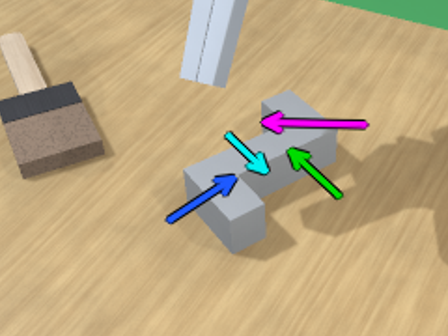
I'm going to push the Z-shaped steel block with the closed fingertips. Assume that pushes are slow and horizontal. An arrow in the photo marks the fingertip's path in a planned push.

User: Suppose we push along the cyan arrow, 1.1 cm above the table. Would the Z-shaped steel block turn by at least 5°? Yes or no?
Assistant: No
